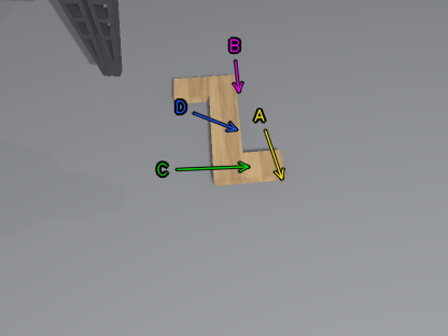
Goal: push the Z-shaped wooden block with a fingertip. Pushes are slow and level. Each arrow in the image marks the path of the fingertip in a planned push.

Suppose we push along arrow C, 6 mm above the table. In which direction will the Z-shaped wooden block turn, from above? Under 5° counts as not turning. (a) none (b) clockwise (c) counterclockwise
c

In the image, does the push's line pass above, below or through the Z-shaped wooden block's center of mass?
Below it

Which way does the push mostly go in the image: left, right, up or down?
right

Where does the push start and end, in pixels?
From [176, 169] to [248, 166]
